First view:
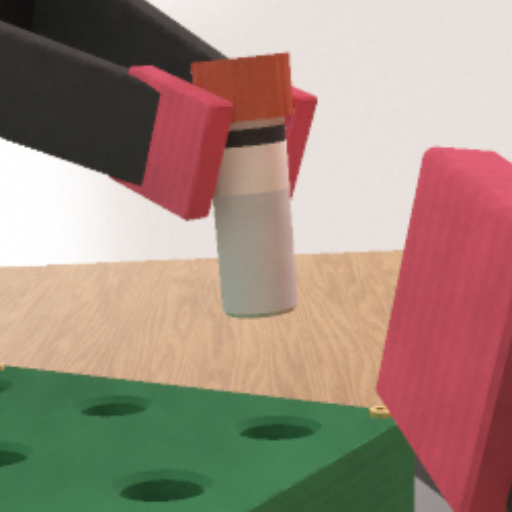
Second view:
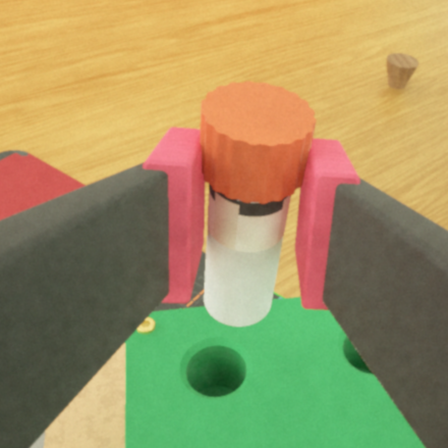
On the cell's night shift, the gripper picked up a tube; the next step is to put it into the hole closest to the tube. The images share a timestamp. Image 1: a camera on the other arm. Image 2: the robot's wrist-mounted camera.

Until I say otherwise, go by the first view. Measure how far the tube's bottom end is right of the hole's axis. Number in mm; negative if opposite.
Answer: -2.6
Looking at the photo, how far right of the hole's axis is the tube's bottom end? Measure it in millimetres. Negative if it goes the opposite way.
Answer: -2.6
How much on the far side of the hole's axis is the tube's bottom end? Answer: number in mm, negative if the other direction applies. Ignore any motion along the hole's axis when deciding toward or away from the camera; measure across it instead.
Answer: -4.1
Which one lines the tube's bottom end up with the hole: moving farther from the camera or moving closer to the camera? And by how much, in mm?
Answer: farther, 4.1 mm
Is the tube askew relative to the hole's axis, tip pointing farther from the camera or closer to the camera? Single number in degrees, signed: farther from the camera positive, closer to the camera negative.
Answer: +1
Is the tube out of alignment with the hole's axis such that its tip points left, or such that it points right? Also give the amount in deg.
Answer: right, 3°
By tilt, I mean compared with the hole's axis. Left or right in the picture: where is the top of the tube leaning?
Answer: Left
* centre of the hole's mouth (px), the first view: [276, 427]
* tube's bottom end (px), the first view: [260, 310]
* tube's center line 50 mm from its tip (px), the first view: [240, 61]
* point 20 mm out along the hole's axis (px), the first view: [274, 334]
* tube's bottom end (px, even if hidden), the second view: [237, 301]
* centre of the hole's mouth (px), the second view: [216, 366]
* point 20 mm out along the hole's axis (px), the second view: [216, 319]
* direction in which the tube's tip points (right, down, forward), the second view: [-0.16, 0.69, 0.70]
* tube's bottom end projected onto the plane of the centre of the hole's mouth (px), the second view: [235, 365]
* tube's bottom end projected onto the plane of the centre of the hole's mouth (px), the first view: [264, 432]
